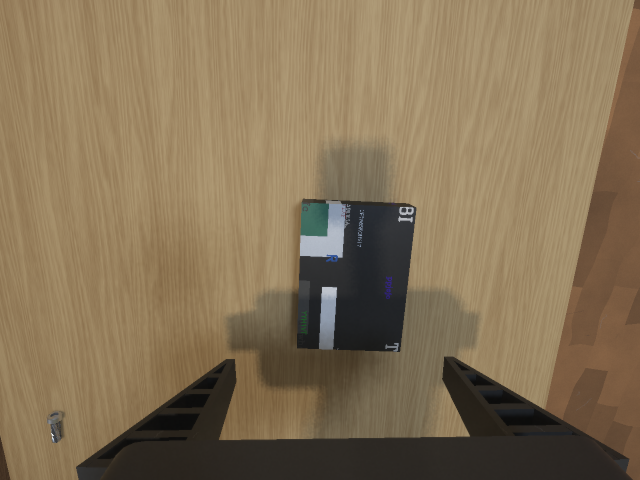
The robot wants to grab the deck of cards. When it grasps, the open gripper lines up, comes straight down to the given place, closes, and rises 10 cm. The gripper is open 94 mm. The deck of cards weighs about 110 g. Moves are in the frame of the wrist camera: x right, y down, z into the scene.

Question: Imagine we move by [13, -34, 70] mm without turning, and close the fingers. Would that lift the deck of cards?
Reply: Yes.

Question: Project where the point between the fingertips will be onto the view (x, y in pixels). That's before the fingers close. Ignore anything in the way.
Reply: [353, 277]

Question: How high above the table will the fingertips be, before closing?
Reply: 12 mm

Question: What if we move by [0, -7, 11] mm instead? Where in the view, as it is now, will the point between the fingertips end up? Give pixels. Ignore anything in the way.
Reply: [338, 345]

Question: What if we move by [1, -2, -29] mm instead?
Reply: [347, 395]
